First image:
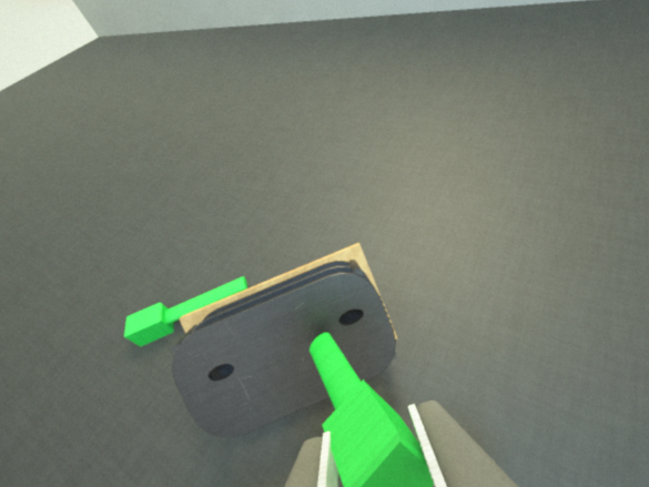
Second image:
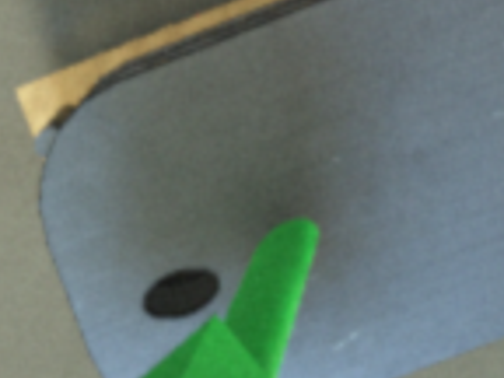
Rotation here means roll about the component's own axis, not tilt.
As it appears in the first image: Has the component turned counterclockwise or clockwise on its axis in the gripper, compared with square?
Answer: Counterclockwise
